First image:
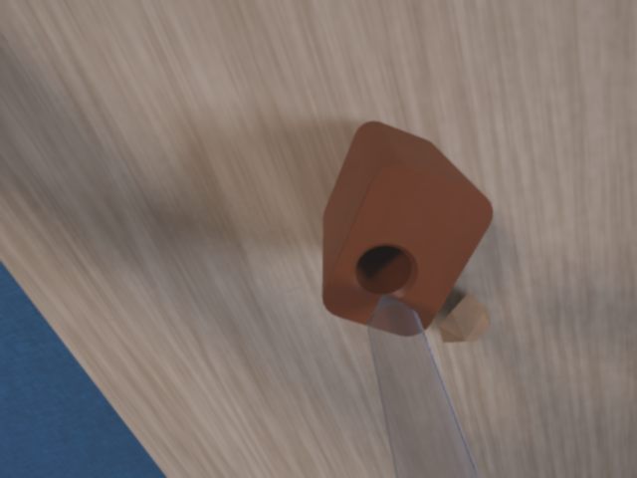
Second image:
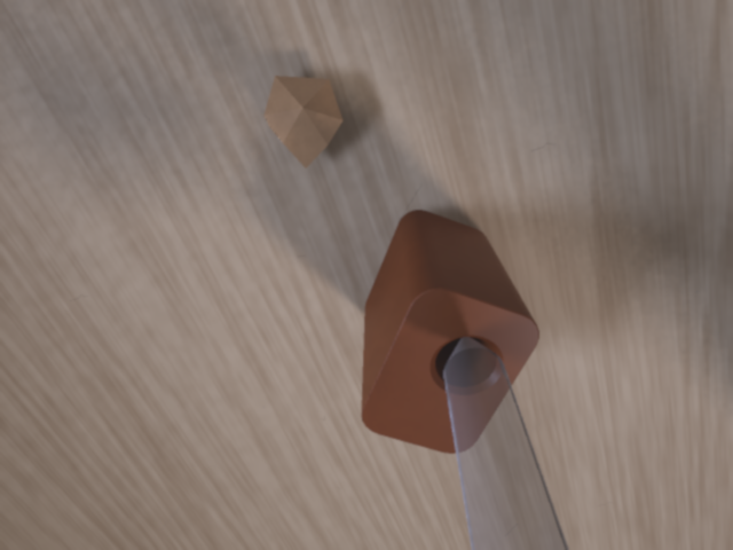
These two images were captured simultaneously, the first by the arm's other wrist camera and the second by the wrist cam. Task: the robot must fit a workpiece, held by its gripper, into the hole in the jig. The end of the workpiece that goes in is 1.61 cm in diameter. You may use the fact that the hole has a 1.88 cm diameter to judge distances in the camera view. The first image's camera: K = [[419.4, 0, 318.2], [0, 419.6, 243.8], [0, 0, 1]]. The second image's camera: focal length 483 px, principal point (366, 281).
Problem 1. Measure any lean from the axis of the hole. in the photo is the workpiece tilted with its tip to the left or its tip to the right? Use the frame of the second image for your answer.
right
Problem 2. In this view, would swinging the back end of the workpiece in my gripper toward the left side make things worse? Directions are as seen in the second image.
Yes
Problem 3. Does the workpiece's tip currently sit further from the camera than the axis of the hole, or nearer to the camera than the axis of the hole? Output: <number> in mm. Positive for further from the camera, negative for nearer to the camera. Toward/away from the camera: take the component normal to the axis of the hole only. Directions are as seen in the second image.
-9.4
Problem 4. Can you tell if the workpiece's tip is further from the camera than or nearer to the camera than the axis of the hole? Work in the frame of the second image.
nearer
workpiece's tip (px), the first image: (386, 299)
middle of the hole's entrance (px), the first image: (384, 273)
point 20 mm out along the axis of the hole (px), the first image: (392, 308)
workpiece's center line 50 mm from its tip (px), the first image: (420, 421)
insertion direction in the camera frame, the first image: [0.01, -0.45, 0.90]
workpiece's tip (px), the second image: (466, 342)
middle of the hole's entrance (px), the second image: (466, 366)
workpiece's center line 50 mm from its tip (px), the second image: (502, 483)
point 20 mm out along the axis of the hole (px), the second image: (479, 411)
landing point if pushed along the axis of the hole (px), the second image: (465, 339)
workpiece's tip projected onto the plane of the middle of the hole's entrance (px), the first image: (385, 297)
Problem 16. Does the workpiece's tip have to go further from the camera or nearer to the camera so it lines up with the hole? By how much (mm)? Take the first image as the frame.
nearer, 9.4 mm
